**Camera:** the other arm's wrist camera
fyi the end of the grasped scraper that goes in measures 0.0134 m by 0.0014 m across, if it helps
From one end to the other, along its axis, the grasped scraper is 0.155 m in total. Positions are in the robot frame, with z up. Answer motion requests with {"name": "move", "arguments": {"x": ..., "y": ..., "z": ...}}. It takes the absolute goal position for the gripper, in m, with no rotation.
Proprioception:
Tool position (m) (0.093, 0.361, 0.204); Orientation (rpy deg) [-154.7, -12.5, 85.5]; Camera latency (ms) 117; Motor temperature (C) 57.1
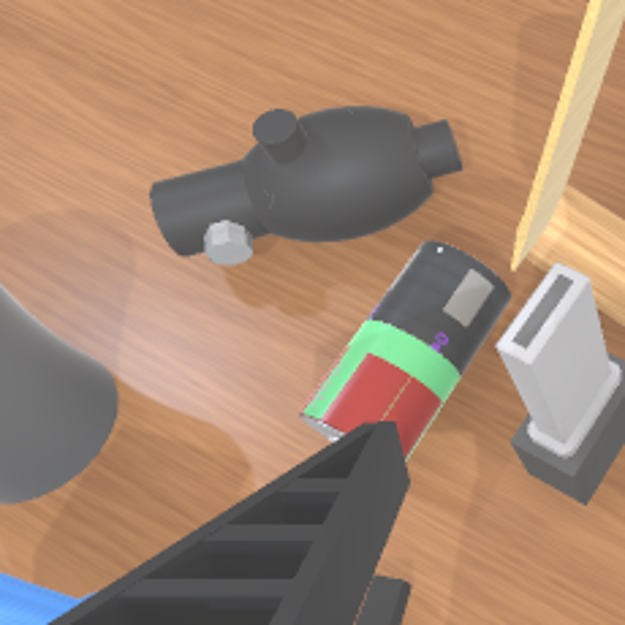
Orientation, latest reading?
[-154.7, -12.5, 85.5]
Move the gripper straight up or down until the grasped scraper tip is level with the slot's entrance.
{"name": "move", "arguments": {"x": 0.093, "y": 0.361, "z": 0.189}}
